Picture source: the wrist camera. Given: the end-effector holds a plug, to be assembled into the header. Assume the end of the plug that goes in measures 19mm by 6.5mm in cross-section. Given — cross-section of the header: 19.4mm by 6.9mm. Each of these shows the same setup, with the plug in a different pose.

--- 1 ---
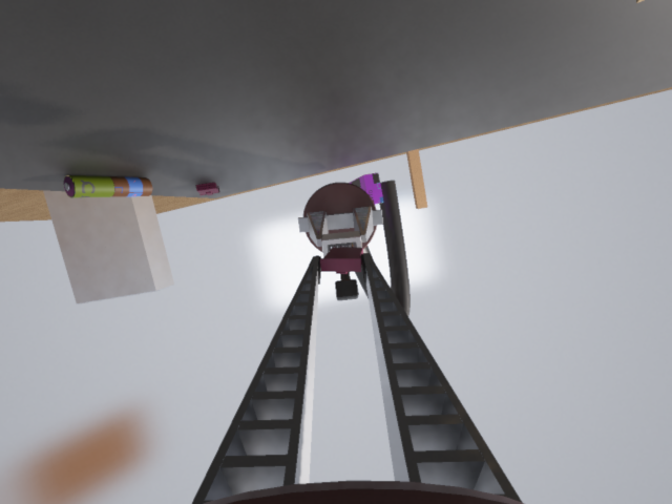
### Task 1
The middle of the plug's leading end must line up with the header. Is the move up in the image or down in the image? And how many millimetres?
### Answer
1.5 mm down
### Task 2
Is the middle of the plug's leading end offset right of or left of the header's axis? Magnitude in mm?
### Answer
2.8 mm right
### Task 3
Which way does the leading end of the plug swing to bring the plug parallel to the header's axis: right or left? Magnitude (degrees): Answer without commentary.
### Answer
9° left
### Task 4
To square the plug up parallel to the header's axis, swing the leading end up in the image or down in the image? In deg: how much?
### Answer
1° down
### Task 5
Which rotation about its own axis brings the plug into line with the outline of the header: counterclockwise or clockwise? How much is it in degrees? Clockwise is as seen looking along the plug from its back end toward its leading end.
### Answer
3° counterclockwise
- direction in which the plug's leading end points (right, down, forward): [0.17, -0.23, 0.96]

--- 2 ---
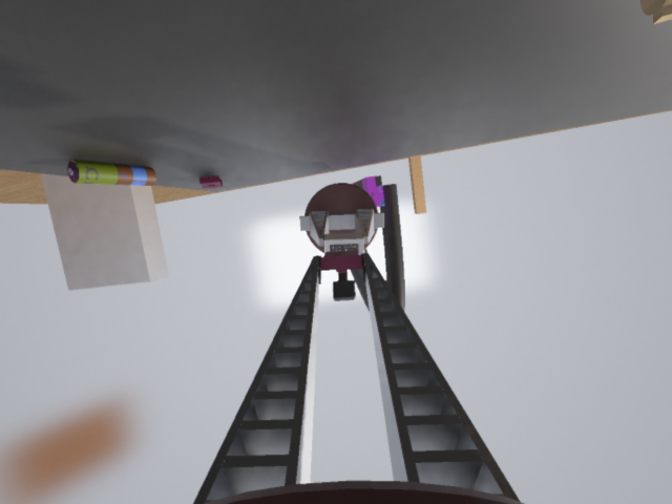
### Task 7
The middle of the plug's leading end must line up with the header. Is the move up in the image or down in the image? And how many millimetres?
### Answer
0.4 mm up
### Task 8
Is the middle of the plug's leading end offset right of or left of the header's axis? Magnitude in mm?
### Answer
2.1 mm left
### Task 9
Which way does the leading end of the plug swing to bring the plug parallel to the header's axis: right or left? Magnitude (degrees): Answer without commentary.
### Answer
1° left
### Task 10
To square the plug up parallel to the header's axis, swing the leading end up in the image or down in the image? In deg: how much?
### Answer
7° up
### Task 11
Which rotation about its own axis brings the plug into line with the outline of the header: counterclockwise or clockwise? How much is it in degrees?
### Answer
0°
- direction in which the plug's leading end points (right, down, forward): [0.03, -0.11, 0.99]

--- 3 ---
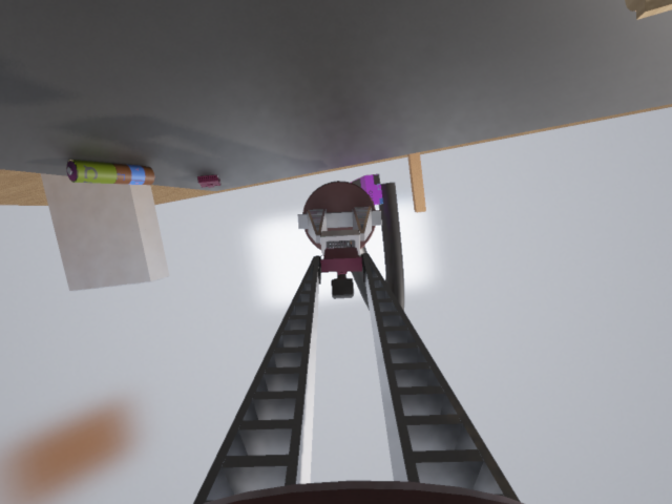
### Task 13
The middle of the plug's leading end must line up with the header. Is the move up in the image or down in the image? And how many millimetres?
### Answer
0.0 mm
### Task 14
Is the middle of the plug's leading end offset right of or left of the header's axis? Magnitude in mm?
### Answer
0.0 mm
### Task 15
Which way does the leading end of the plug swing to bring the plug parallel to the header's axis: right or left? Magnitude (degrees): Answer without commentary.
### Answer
0°
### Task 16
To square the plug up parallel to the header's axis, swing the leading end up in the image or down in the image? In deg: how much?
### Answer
0°
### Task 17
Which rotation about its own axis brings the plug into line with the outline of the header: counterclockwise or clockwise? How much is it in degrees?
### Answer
0°
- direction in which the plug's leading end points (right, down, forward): [0.02, -0.22, 0.97]

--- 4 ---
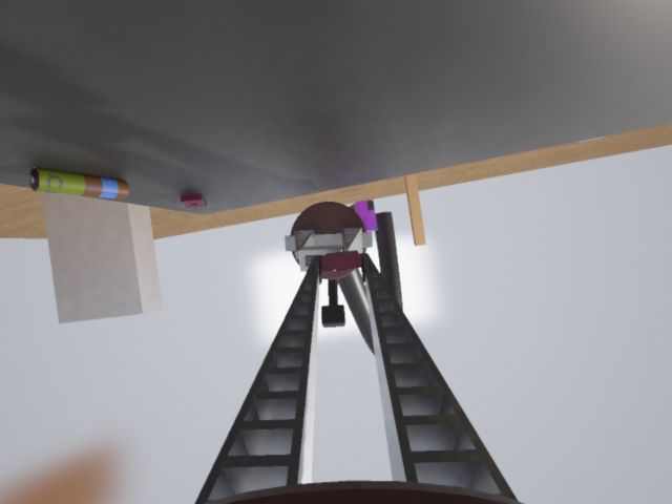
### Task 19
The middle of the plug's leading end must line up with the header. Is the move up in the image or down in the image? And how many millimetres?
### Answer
2.2 mm down
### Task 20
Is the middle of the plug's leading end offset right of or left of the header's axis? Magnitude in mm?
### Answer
12.8 mm right
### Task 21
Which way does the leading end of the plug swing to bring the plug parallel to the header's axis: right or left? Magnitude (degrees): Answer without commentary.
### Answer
1° left
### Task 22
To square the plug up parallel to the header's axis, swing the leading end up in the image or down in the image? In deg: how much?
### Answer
1° up
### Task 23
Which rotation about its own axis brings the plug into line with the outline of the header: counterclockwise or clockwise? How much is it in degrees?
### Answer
4° clockwise
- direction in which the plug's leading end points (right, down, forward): [0.04, -0.09, 1.00]

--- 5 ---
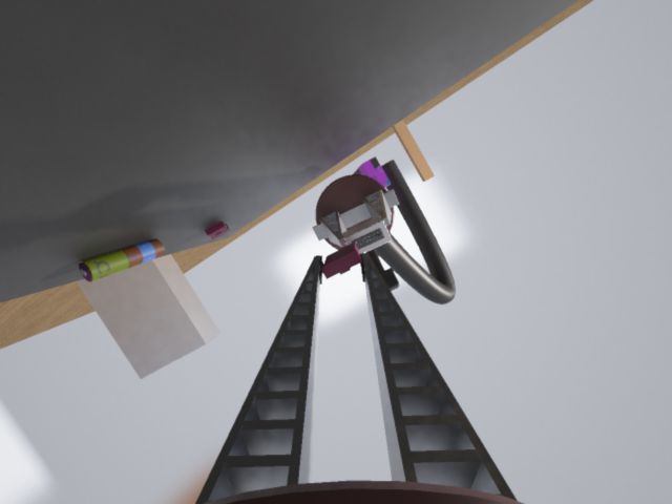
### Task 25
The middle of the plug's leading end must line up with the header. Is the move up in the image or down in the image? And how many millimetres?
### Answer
7.8 mm up
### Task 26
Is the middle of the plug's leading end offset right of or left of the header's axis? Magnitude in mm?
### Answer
15.3 mm left
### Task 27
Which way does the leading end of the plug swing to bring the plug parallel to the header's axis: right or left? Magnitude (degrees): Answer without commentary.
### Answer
2° left
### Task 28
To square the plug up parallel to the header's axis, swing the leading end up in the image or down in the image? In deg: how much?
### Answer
1° up
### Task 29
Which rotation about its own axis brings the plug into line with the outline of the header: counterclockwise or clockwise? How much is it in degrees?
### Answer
2° clockwise
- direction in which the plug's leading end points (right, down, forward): [0.06, -0.20, 0.98]

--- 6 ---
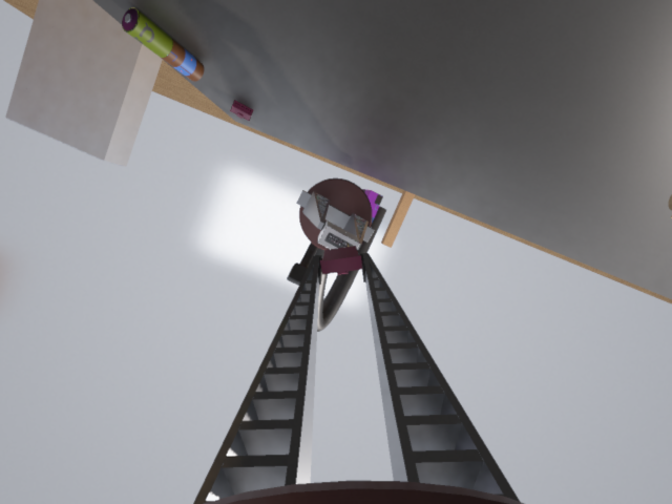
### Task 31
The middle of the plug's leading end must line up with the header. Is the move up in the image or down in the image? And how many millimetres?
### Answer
0.1 mm up
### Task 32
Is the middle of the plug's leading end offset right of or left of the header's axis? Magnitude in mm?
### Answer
0.1 mm right
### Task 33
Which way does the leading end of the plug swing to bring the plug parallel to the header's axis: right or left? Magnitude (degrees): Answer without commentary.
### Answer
2° left
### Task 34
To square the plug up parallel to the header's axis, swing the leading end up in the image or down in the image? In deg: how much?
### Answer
1° up
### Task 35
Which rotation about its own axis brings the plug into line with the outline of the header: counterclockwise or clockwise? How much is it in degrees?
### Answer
37° clockwise
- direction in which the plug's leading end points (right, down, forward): [0.02, -0.22, 0.97]
